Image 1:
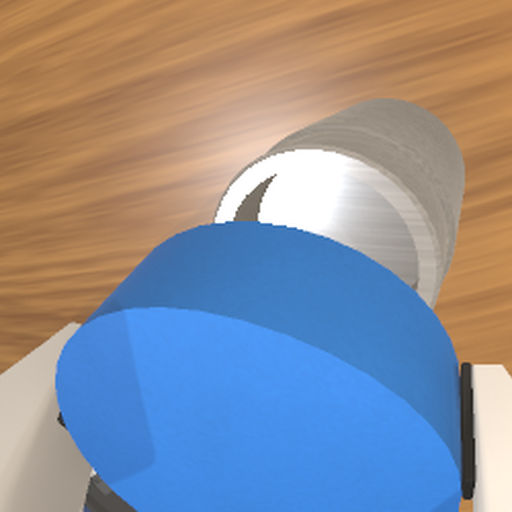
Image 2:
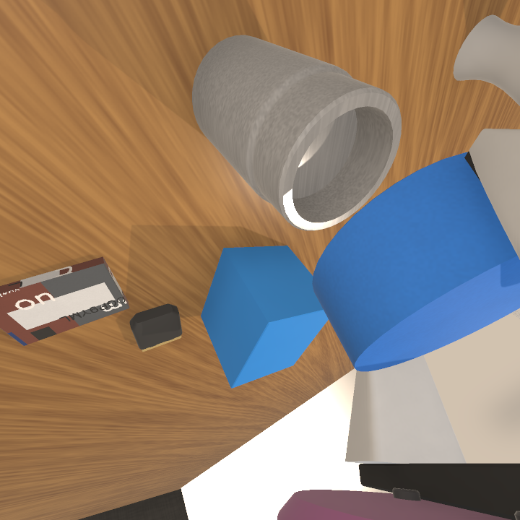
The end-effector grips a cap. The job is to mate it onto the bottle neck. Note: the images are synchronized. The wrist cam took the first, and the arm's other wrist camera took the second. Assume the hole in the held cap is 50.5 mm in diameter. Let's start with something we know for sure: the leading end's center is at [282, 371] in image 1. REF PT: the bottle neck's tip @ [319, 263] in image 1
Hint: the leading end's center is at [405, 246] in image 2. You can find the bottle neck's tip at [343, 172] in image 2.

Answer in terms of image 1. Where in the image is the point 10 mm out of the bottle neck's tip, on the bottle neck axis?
[304, 282]
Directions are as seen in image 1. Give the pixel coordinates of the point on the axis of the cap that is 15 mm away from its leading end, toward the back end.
[256, 439]
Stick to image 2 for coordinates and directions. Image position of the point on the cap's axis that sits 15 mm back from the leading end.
[446, 292]
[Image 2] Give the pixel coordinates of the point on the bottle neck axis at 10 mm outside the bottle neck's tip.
[364, 187]
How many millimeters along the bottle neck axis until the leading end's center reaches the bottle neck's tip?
33.0 mm
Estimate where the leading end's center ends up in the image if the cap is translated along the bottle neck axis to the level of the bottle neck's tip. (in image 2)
[328, 185]
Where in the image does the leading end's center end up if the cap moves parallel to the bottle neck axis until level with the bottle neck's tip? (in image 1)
[335, 289]
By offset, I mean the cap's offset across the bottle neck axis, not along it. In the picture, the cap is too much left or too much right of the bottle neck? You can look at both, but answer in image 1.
Too much right
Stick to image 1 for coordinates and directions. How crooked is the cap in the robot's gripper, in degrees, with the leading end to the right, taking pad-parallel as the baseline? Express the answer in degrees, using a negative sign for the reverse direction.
1.2
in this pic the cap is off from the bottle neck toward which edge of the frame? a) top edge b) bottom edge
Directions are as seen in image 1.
b
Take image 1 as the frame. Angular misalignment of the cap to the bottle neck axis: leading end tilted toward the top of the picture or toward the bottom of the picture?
Up
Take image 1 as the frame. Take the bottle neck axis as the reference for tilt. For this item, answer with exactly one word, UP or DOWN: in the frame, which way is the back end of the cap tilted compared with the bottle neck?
DOWN
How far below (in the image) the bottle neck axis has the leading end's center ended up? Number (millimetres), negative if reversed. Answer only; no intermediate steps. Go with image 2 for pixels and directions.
5.9
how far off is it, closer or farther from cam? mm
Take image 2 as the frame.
closer, 2.2 mm
